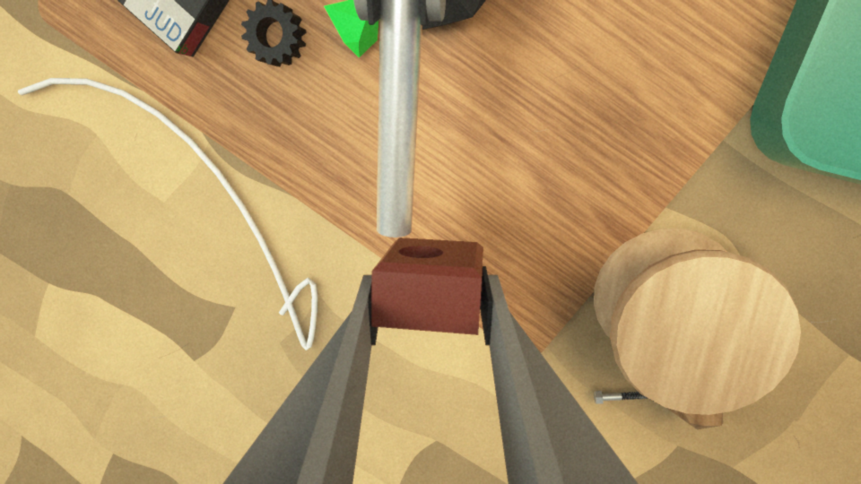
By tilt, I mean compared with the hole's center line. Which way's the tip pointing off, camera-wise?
Away from the camera.
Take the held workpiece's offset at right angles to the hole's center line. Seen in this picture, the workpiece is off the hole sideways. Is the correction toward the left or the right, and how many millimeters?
Toward the right, 7.0 mm
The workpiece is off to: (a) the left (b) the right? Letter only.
a
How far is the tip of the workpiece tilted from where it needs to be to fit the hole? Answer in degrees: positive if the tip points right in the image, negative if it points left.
-2°
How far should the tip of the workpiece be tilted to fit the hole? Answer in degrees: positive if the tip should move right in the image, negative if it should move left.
+2°
